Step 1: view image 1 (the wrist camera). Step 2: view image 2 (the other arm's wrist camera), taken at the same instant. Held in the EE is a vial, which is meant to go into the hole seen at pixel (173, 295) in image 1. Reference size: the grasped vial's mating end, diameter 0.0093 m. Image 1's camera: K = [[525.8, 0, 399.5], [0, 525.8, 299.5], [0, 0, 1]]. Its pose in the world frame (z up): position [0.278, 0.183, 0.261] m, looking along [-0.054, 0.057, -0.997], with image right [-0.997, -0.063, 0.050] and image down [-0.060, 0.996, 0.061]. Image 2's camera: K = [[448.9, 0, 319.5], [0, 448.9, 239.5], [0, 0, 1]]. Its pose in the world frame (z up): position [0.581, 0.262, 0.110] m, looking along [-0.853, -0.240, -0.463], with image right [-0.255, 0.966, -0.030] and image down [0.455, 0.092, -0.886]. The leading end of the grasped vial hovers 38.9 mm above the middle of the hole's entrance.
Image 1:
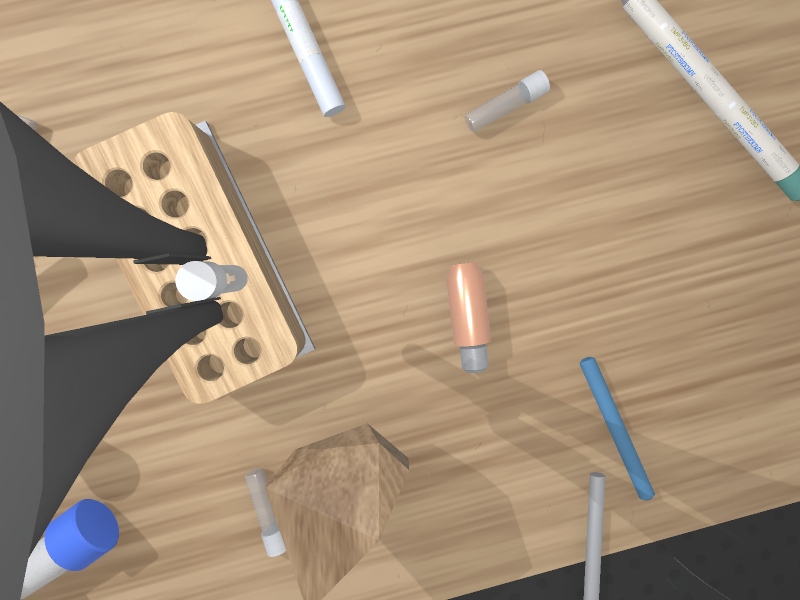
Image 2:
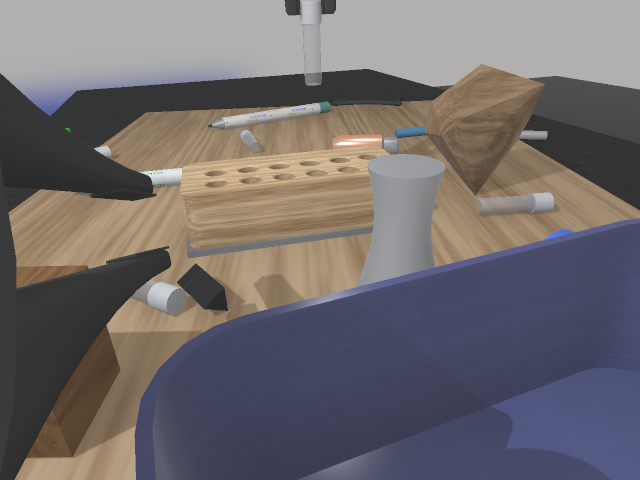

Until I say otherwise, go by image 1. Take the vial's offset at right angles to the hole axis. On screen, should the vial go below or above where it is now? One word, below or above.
below

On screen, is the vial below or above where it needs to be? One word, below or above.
above

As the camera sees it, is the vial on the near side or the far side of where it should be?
the near side

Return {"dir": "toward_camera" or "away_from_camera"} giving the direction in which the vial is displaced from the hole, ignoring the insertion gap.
{"dir": "toward_camera"}

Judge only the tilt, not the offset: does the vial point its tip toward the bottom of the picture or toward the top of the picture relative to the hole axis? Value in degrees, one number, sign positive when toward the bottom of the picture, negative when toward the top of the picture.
0
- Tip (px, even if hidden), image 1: (235, 278)
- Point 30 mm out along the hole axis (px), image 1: (143, 299)
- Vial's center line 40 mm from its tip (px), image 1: (197, 280)
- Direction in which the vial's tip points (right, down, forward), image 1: [-0.05, -0.06, 1.00]
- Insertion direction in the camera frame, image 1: [-0.05, -0.06, 1.00]
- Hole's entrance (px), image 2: (317, 172)
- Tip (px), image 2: (313, 84)
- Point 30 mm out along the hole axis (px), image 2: (315, 114)
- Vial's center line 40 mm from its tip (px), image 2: (310, 3)
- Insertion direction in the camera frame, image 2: [0.03, 0.89, 0.46]
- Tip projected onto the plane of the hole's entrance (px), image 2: (315, 151)
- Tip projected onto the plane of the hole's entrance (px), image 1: (258, 276)
